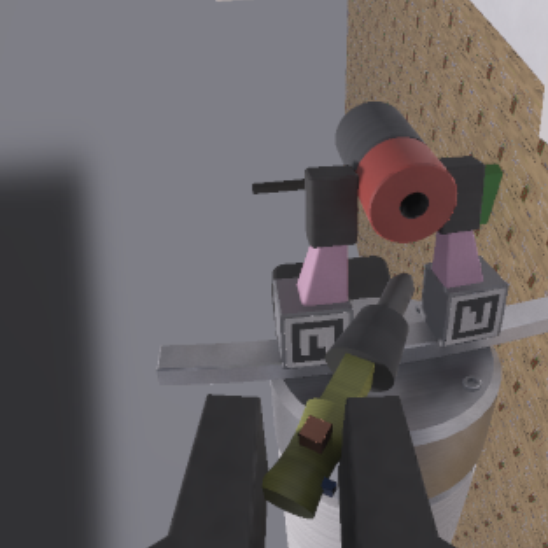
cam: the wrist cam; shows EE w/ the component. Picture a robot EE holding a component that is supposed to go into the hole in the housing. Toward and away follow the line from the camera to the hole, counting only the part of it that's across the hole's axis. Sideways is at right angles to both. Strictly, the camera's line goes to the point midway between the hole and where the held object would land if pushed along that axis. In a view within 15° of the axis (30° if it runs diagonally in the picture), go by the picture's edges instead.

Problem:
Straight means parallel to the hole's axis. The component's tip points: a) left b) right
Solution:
b
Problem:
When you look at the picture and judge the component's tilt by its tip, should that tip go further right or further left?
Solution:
The tip should go further left.
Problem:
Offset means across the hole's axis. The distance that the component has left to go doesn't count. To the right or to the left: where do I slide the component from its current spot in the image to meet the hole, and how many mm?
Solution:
To the right, 8.4 mm
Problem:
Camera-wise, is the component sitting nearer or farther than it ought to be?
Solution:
farther
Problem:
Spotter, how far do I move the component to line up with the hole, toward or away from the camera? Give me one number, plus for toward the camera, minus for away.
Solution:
+4.3 mm
